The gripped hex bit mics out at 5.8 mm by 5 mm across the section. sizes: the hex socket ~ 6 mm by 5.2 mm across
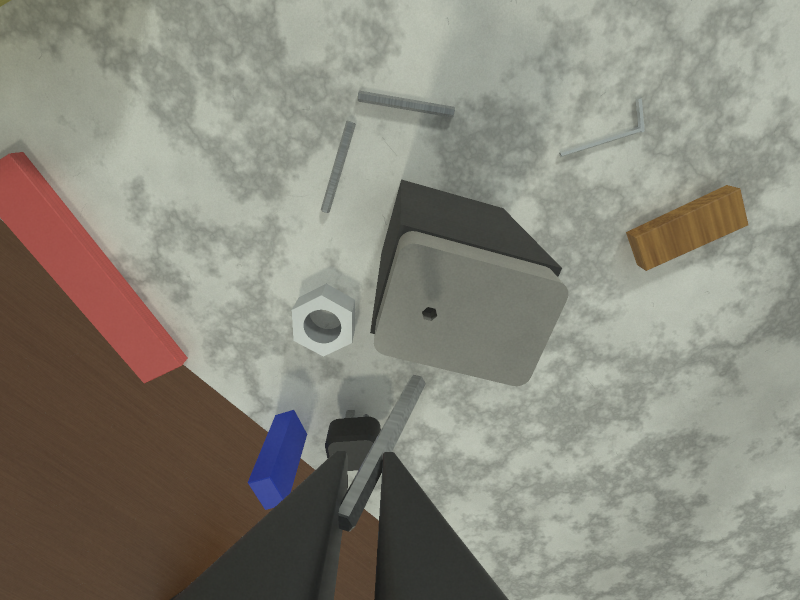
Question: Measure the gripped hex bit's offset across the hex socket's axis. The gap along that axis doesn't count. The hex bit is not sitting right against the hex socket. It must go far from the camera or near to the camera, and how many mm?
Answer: Near to the camera, by 10.6 mm.
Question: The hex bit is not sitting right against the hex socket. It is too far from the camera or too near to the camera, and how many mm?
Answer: Too far from the camera, by 10.6 mm.
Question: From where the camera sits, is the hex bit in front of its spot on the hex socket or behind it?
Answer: behind
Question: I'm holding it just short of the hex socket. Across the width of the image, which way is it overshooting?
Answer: To the left.
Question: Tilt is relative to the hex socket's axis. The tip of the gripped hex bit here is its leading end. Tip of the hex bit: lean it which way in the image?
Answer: Left
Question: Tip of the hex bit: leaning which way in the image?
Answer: Right
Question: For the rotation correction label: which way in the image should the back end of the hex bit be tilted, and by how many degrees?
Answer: Right, 19°
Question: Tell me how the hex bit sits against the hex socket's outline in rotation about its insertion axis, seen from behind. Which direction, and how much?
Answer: Counterclockwise, 14 degrees
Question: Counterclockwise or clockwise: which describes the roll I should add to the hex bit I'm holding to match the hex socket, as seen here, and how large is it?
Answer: Clockwise, 14°.
